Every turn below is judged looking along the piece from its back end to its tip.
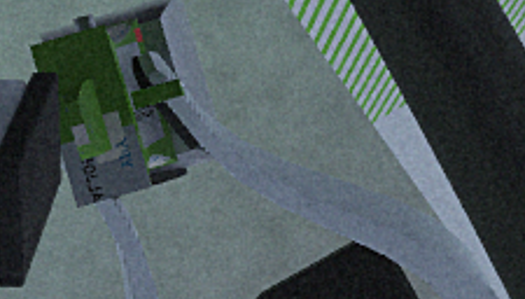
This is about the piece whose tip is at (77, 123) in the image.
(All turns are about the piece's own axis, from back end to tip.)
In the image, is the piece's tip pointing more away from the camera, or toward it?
toward
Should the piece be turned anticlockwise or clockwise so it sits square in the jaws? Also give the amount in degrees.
clockwise, 17 degrees
